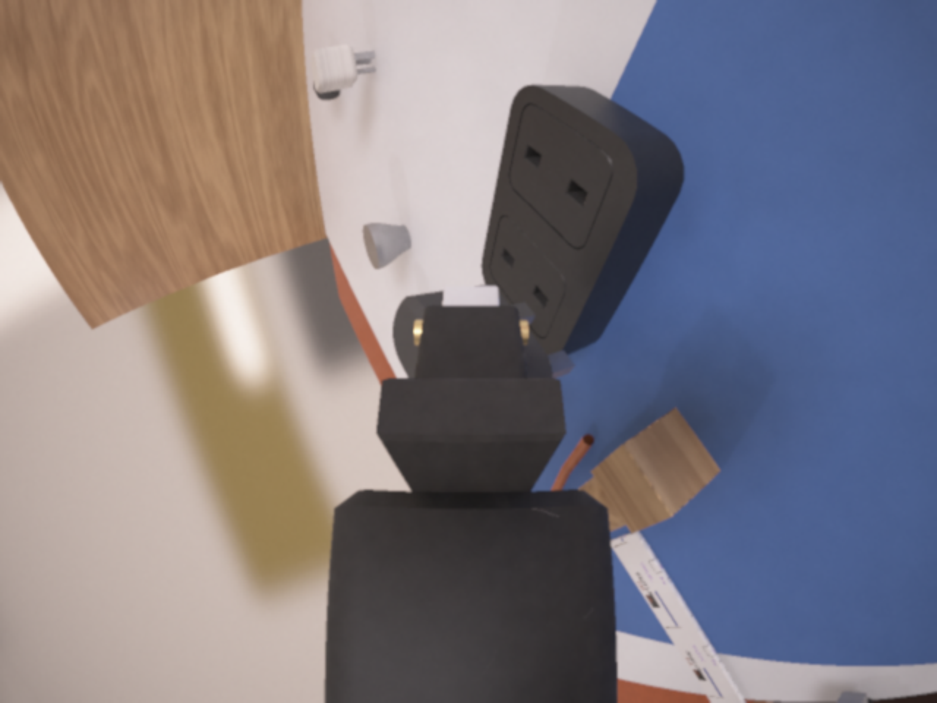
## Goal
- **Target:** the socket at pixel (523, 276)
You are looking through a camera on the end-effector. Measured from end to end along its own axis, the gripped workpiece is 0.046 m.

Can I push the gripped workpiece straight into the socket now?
Not yet. Swing the gripped workpiece's back end 7° down in the image and 11° away from the camera, pivoting on its tip. Shift the gripped workpiece 22.4 mm up in the image and 17.3 mm away from the camera. Then guide it straight in.
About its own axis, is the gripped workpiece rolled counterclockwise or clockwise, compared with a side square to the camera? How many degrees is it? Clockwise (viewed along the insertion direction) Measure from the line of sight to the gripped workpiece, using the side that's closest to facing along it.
counterclockwise, 33°
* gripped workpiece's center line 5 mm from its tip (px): (536, 339)
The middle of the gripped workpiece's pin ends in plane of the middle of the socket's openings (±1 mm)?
no
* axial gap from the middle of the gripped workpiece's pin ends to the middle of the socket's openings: 9.7 mm
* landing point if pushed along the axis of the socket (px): (570, 326)
